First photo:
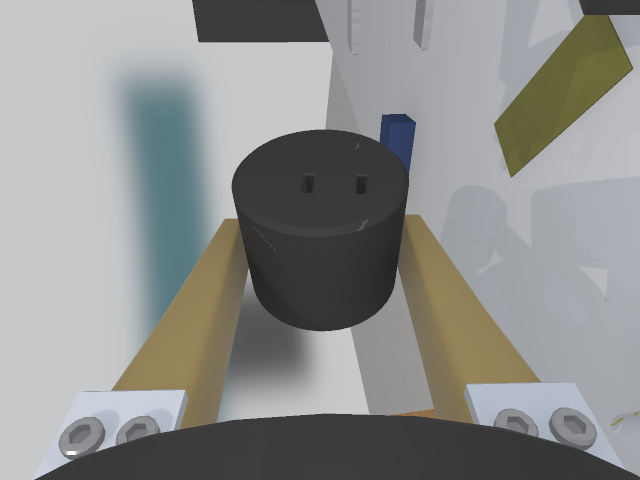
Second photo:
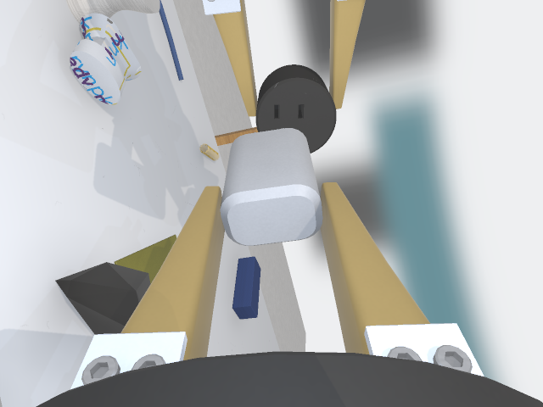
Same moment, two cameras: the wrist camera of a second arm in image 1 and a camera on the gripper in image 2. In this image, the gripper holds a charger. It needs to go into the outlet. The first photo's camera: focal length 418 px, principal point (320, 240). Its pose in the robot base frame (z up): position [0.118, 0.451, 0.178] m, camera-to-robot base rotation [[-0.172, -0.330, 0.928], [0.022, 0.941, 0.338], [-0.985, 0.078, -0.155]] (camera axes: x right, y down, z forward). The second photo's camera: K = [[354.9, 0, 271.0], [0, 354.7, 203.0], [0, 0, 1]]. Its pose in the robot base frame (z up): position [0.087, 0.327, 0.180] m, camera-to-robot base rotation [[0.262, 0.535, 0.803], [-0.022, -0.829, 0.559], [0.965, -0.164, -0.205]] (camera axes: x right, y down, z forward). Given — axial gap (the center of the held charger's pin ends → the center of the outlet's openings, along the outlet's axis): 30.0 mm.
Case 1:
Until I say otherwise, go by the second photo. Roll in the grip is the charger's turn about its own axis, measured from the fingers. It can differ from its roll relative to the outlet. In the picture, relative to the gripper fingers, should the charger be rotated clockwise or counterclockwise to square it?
It should be rotated clockwise.
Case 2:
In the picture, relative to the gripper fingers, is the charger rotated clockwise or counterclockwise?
It's rotated counterclockwise.
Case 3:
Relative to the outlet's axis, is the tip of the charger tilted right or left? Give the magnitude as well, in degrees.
Left, 1°
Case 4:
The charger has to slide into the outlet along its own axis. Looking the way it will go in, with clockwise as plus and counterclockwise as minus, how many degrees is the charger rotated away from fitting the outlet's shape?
-8°
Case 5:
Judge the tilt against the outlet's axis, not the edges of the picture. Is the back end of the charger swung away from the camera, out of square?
Yes
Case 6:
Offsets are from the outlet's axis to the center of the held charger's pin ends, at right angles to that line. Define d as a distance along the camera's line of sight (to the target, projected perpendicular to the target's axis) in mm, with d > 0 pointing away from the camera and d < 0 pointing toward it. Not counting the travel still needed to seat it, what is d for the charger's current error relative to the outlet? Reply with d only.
1.6
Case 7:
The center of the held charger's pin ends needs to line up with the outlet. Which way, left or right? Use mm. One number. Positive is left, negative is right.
-10.0
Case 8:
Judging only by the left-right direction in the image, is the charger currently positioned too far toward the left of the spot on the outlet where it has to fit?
Yes
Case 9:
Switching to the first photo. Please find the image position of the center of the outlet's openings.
(334, 183)
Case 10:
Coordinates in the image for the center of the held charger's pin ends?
(387, 48)
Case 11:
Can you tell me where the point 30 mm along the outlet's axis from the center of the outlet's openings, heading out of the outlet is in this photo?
(333, 52)
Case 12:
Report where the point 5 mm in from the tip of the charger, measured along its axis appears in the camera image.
(388, 19)
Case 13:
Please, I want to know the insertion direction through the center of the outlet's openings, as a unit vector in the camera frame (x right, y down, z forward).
[0.03, 0.72, 0.70]
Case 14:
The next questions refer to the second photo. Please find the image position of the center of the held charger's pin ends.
(269, 136)
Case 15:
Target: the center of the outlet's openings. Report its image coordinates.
(288, 111)
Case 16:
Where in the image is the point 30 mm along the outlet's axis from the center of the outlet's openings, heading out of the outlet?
(291, 131)
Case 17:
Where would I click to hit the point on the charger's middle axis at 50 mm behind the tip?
(271, 197)
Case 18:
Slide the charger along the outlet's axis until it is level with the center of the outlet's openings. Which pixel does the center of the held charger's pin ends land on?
(270, 115)
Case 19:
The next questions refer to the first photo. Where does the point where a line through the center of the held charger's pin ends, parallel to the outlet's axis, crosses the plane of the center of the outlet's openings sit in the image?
(377, 178)
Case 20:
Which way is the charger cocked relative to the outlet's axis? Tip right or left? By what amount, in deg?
Right, 1°
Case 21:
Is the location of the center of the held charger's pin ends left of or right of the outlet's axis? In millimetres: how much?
Right, 9.9 mm
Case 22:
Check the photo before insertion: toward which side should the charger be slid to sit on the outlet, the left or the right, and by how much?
The left, 9.9 mm
